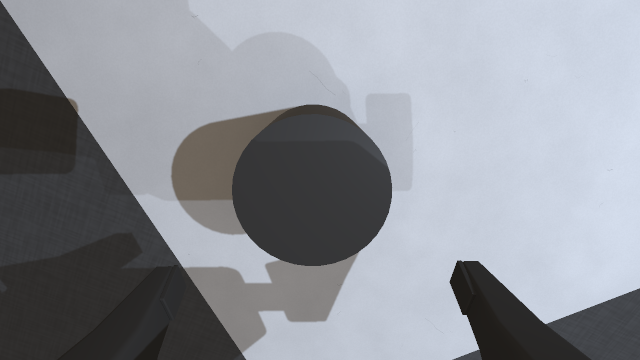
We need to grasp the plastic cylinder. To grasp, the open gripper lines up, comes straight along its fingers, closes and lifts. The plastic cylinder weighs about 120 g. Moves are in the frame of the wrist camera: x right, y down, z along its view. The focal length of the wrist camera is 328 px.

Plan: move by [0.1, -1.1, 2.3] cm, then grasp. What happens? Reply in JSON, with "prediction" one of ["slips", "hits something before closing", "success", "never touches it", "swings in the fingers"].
{"prediction": "slips"}
